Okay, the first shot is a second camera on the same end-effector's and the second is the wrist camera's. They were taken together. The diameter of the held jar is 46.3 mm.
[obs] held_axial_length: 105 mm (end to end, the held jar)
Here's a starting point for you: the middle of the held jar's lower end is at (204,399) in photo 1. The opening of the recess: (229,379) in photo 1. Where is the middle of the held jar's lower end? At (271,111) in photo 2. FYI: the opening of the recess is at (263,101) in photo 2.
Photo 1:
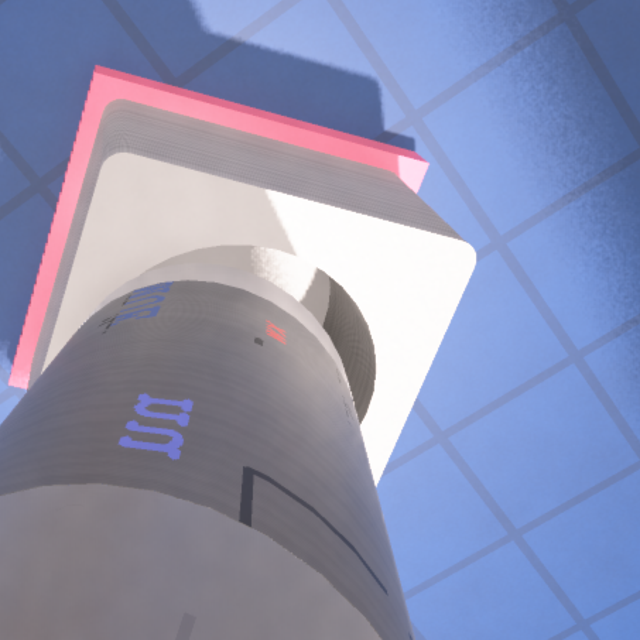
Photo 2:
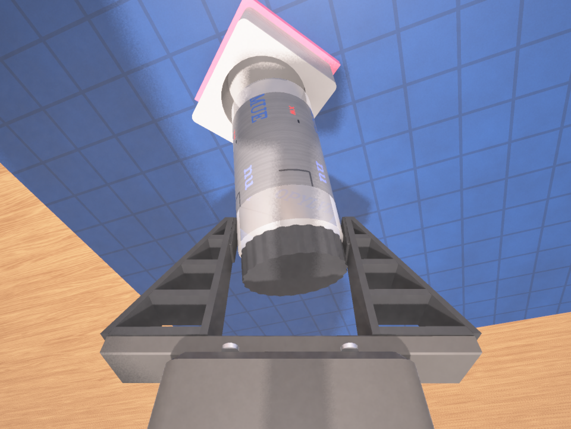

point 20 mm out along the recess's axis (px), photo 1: (248,457)
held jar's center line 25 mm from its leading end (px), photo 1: (187,472)
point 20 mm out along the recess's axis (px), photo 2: (261,115)
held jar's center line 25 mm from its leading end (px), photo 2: (275,141)
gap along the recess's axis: 7.6 mm
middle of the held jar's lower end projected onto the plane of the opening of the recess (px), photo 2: (271,105)
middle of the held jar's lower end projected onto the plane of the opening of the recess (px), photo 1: (198,373)
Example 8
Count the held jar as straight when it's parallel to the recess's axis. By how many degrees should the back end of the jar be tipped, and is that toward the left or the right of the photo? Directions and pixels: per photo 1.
8°, toward the right.
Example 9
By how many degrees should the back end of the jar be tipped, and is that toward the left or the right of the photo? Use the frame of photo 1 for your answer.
8°, toward the right.
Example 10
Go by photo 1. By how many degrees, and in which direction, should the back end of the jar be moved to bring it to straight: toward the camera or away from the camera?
16°, away from the camera
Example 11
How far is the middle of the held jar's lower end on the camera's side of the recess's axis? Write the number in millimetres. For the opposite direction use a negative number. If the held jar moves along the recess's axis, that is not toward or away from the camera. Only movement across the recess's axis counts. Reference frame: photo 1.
2.5
